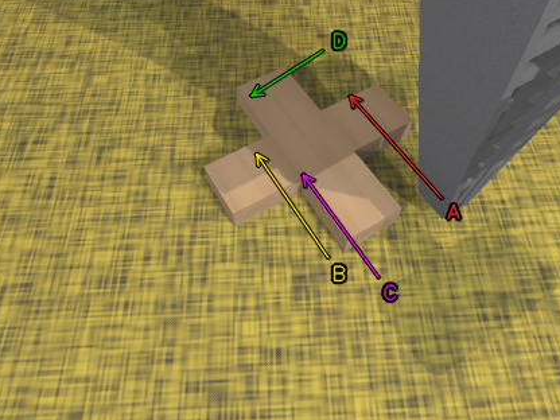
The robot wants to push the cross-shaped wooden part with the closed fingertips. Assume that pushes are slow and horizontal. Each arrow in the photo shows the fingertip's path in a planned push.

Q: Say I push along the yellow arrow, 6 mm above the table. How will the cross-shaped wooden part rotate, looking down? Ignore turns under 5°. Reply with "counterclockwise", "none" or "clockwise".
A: clockwise
